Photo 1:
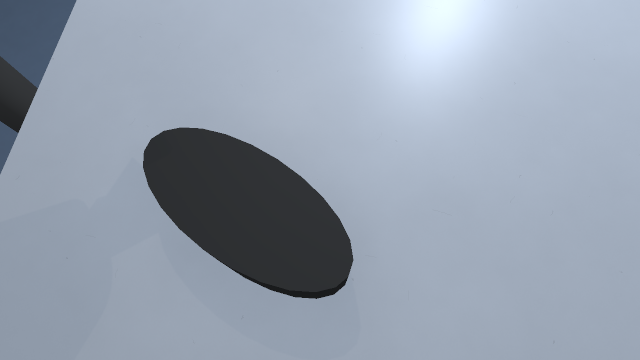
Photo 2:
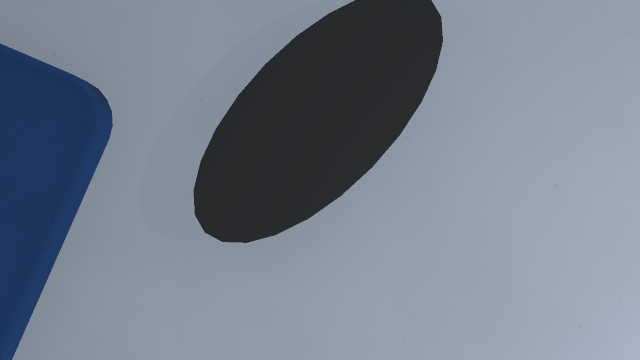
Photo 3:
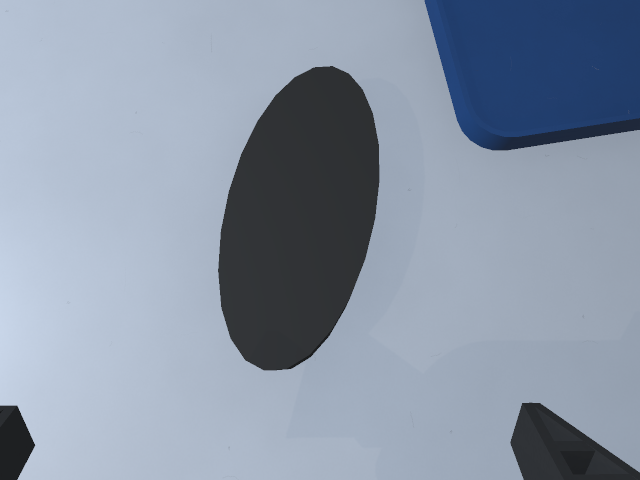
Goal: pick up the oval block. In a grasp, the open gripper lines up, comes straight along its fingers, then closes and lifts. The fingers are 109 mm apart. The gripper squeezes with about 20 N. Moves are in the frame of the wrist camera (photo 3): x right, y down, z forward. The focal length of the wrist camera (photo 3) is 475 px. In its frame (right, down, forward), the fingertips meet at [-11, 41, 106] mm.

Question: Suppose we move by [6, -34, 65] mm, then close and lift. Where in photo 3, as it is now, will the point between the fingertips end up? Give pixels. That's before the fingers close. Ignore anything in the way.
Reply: [306, 260]

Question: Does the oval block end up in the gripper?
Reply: No.

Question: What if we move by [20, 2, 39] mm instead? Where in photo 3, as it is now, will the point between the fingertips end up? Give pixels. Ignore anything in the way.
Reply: [351, 382]

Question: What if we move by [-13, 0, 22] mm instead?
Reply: [233, 392]
